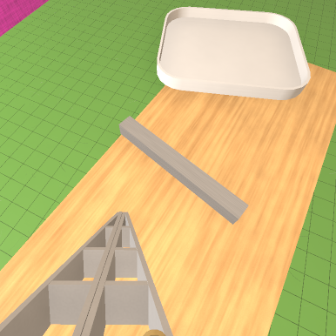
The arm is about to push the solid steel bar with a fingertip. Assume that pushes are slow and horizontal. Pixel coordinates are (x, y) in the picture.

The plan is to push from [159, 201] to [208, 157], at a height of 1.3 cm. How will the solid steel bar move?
It slides, and turns counterclockwise by about 30° (seen from above).
